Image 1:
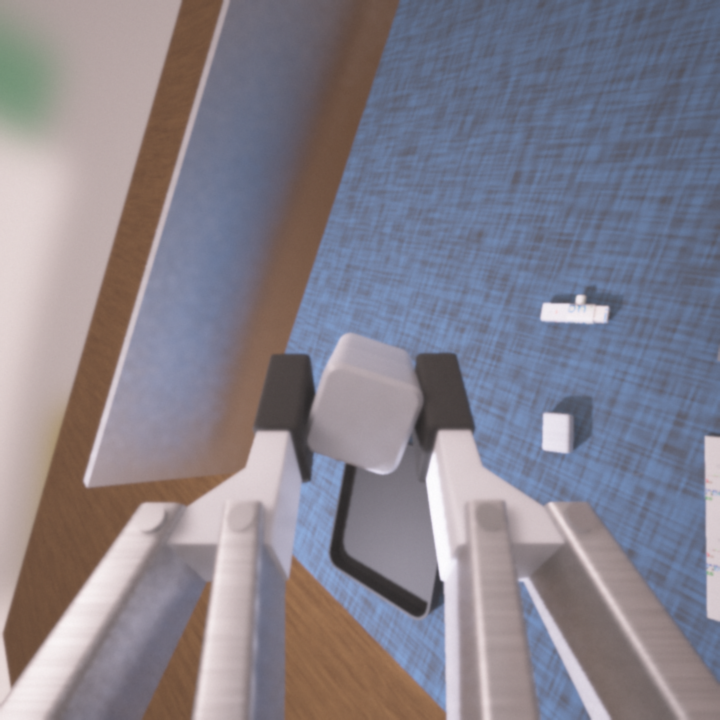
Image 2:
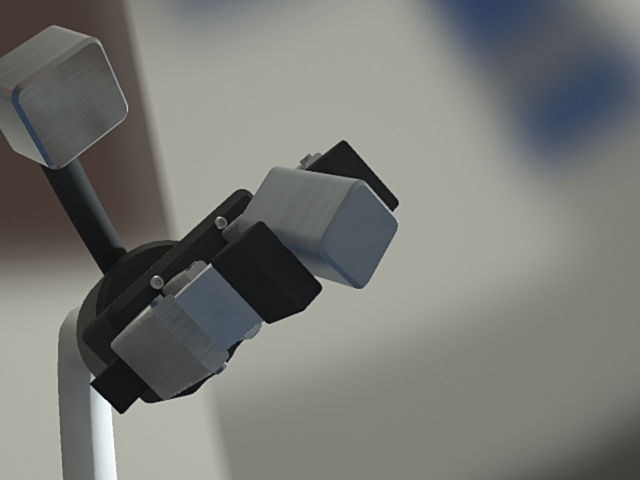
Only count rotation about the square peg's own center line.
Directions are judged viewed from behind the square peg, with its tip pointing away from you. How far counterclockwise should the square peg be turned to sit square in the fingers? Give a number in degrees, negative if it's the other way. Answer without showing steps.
19
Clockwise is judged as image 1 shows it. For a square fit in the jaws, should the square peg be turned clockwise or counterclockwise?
Counterclockwise
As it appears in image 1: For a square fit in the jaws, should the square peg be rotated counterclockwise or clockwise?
Counterclockwise
